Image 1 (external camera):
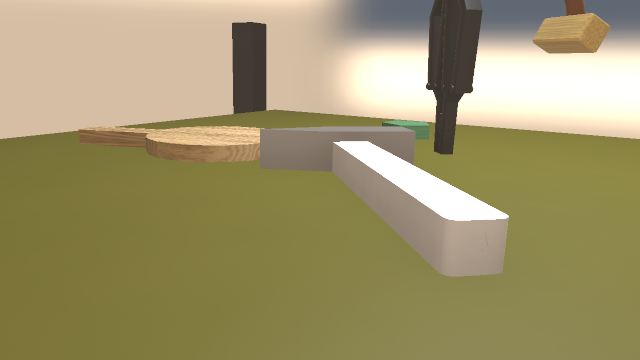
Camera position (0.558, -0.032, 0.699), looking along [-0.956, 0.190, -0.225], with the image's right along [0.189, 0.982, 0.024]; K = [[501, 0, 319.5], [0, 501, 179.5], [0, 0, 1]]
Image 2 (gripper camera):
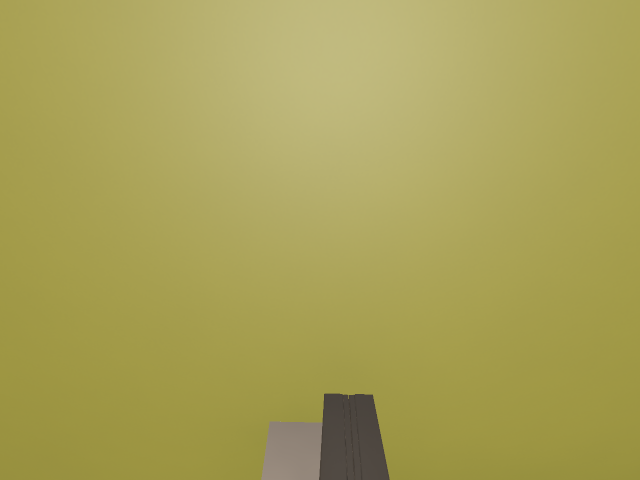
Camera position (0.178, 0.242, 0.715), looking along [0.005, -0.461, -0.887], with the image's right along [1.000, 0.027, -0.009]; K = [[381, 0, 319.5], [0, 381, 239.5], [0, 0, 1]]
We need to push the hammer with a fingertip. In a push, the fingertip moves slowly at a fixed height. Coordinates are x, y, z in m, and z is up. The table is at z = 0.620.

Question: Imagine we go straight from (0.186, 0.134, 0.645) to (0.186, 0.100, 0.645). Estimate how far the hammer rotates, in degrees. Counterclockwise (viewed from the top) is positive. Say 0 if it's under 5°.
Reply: 0
